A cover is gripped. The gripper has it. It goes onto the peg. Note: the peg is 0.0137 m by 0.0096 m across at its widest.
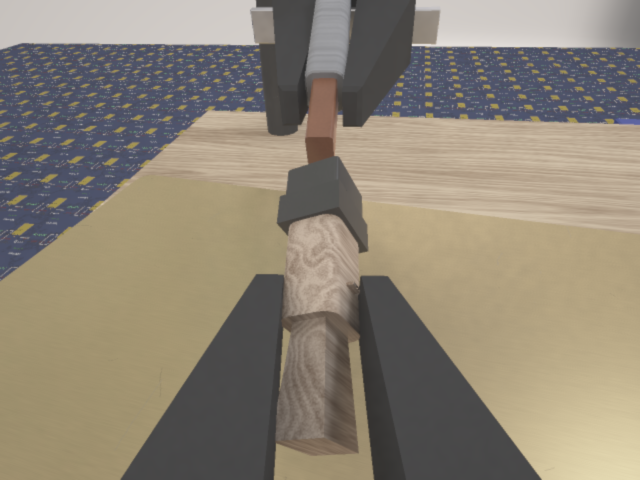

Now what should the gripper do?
Tilt the cover's rear end 2 deg away from the viewer, pivoting on its leading end. Turn it 21 deg clockwise, as seen from its rear end. Move the cover 3.1 mm to the left and 2.8 mm toward the viewer. Then guide it straight on.

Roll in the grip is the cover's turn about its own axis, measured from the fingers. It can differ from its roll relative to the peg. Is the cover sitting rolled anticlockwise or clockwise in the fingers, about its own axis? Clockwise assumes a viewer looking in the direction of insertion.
Anticlockwise

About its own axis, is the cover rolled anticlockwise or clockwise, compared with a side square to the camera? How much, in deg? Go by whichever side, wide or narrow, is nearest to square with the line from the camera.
Anticlockwise, 26 deg

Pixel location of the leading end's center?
[326, 184]

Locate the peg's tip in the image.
[320, 151]

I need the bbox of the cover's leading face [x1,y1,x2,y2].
[286, 154, 363, 210]

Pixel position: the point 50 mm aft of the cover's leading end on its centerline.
[321, 321]

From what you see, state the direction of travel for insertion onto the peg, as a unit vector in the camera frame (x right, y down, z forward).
[0.05, -0.83, 0.56]

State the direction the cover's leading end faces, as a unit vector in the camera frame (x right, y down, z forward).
[0.02, -0.81, 0.59]

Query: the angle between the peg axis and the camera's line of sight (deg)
45 deg

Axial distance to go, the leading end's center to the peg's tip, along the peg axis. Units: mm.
12.1 mm

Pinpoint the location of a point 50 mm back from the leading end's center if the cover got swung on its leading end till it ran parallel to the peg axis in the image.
[315, 323]

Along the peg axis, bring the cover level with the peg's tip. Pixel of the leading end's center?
[328, 158]
